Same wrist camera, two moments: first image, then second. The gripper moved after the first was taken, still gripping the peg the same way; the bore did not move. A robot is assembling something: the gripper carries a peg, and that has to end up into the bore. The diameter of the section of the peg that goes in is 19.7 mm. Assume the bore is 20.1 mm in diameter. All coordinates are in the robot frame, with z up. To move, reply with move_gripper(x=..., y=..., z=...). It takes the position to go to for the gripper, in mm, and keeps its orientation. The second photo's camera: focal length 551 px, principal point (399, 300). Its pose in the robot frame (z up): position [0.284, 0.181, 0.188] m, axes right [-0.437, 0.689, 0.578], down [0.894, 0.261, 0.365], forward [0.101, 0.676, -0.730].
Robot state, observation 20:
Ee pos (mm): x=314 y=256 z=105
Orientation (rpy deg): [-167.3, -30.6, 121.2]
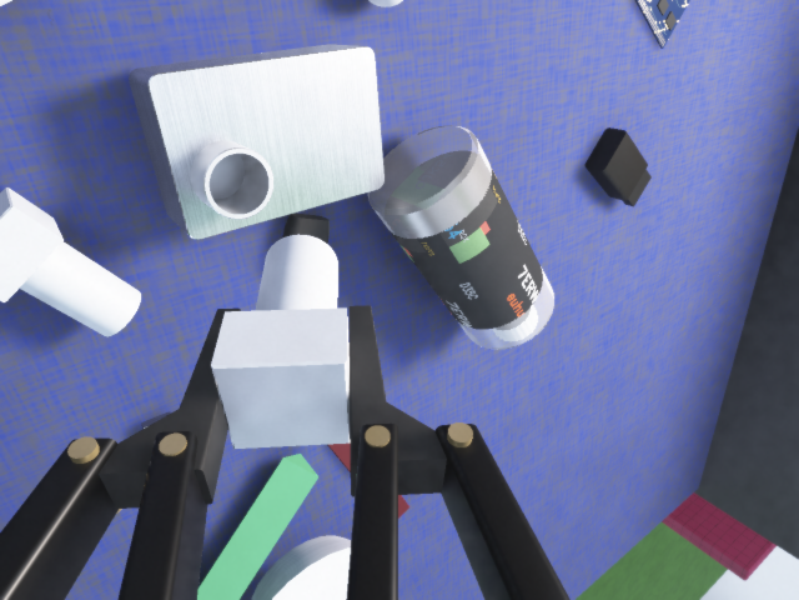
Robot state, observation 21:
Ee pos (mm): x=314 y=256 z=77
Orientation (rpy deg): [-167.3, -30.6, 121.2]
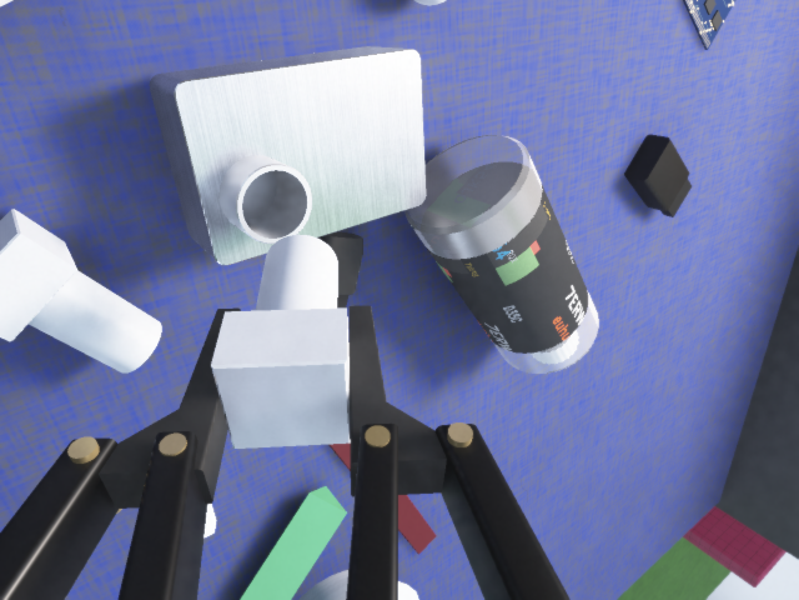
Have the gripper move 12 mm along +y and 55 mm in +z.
move_gripper(x=314, y=268, z=132)
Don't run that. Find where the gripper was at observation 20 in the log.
x=314 y=256 z=105
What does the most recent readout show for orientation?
[-167.3, -30.6, 121.2]
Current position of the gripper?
x=314 y=256 z=77
